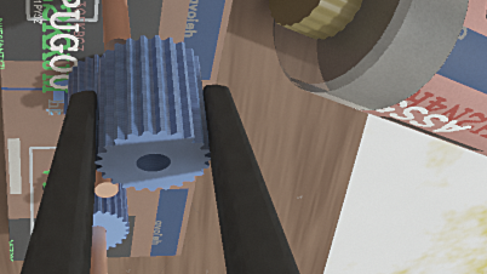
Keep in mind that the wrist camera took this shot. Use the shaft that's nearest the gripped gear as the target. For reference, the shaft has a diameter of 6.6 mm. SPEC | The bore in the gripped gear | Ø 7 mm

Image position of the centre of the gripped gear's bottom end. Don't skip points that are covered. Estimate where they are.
(148, 68)

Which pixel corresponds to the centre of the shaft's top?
(118, 49)

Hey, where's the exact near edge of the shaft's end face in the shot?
(116, 38)

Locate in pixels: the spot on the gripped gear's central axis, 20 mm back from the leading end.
(152, 145)

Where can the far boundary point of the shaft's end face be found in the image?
(119, 59)

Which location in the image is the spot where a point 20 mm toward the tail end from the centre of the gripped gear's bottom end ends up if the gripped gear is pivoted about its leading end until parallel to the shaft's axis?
(157, 134)

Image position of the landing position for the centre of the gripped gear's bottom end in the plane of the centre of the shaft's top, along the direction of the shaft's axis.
(146, 48)

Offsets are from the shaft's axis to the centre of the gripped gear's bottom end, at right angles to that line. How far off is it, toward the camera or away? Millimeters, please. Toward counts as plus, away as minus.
-1 mm

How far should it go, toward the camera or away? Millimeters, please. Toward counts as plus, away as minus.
+1 mm

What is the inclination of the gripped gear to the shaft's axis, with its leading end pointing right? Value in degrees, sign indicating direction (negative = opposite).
4

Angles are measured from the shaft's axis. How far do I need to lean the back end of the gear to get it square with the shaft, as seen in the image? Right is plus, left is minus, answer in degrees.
4°

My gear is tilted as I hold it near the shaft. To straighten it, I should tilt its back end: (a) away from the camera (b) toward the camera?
b

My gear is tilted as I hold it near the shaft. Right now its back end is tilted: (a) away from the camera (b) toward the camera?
a

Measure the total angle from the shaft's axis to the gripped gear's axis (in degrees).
11 degrees
